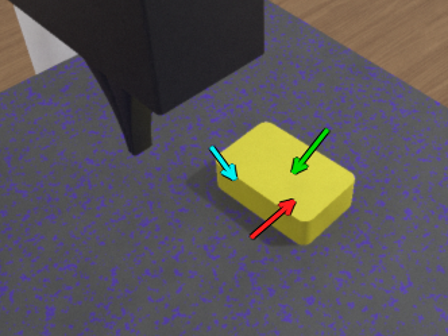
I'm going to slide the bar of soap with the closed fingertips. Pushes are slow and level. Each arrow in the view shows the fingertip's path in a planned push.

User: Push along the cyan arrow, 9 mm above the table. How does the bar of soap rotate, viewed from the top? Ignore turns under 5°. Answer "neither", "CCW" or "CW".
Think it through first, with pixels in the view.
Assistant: The push goes from (212, 148) to (234, 177).
In the view, it goes mostly down.
The center of mass is at (284, 180). Projected to the push's height, it's at (283, 184).
The push's line passes left of the center of mass.
Pushing down, left of the center of mass, turns it counterclockwise.
Answer: CCW
